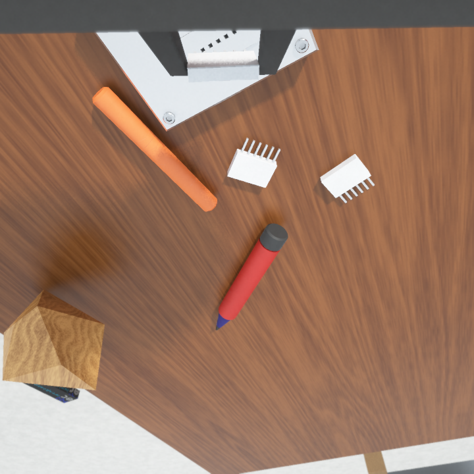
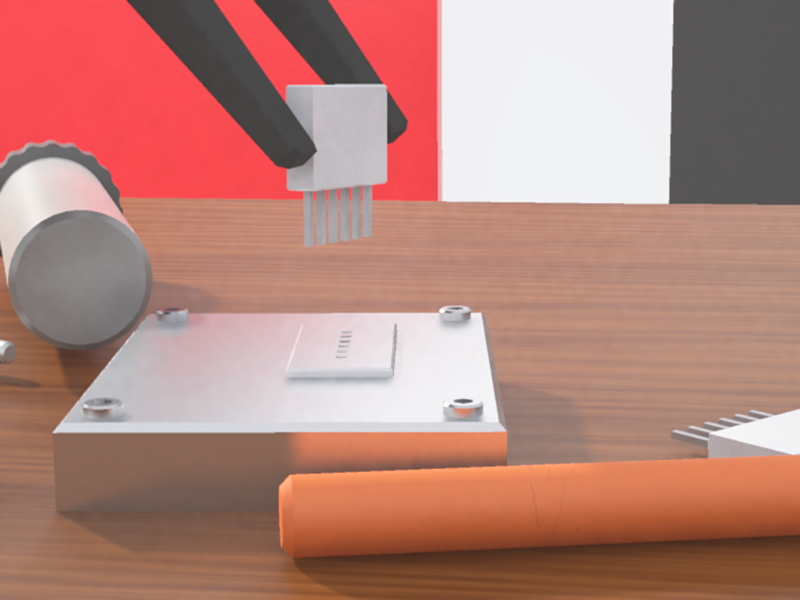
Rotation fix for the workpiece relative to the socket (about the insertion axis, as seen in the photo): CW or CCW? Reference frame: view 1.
CCW
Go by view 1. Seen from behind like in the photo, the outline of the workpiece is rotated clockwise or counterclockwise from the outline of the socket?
clockwise
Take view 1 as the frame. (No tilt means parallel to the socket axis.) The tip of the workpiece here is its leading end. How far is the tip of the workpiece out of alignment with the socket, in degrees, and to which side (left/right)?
3 degrees, left
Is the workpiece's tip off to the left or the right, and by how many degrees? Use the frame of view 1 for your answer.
The left, 3°
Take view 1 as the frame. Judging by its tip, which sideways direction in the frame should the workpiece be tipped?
Right
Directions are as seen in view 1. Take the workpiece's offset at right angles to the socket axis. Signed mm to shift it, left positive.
-0.9 mm
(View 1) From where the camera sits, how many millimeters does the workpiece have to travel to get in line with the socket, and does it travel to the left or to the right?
0.9 mm, to the right
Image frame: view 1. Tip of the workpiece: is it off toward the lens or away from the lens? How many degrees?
Away from the lens, 2°
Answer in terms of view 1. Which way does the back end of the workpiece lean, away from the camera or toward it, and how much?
Toward the camera, 2 degrees.
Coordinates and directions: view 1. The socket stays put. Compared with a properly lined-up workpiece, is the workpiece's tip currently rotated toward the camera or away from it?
The tip is rotated 2° away from the camera.
